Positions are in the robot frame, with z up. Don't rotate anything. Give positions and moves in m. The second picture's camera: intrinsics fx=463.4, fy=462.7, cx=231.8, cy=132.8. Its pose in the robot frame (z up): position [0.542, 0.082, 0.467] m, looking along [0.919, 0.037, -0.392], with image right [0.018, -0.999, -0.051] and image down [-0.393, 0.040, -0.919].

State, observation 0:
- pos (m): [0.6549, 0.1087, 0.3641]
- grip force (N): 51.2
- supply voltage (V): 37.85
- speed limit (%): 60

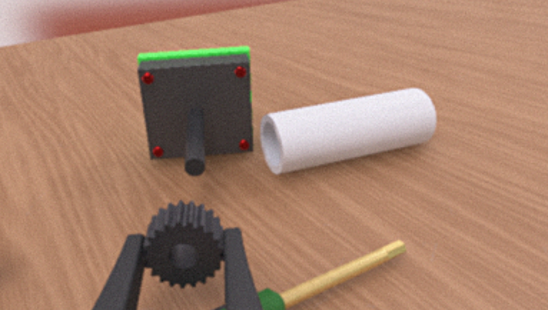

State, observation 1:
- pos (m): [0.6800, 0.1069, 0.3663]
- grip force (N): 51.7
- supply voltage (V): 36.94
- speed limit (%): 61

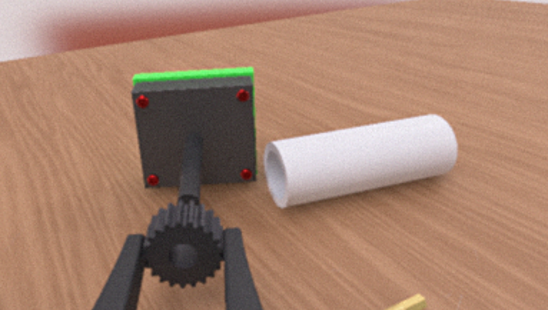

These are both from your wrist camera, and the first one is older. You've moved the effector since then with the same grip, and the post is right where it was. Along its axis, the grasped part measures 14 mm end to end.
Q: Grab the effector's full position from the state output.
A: [0.6800, 0.1069, 0.3663]

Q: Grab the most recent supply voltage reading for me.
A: 36.94 V

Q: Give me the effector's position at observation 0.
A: [0.6549, 0.1087, 0.3641]
